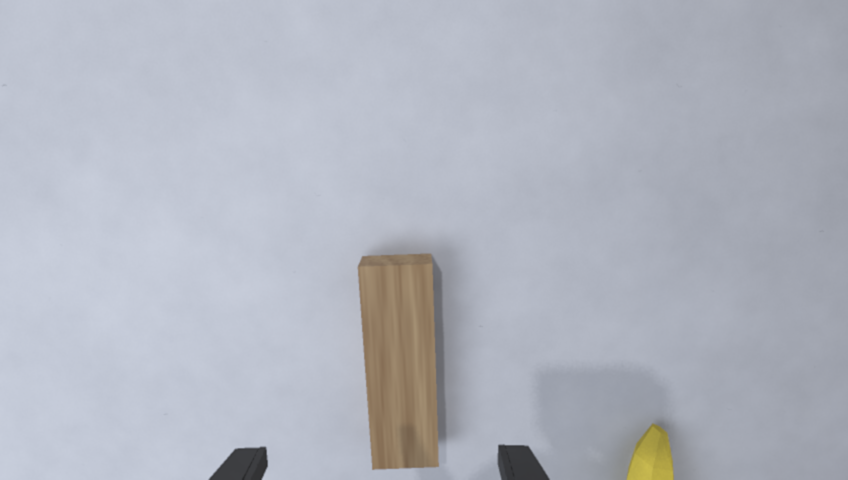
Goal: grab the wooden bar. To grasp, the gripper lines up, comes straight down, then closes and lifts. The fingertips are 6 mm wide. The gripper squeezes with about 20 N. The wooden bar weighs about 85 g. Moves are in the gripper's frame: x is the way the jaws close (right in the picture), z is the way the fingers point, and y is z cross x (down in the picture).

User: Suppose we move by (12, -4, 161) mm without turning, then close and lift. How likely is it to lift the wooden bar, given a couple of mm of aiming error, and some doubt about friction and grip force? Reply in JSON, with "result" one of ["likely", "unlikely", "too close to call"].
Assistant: {"result": "unlikely"}

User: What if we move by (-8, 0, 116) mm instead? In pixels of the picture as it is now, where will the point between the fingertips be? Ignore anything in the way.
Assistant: (383, 303)

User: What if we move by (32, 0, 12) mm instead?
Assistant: (489, 427)
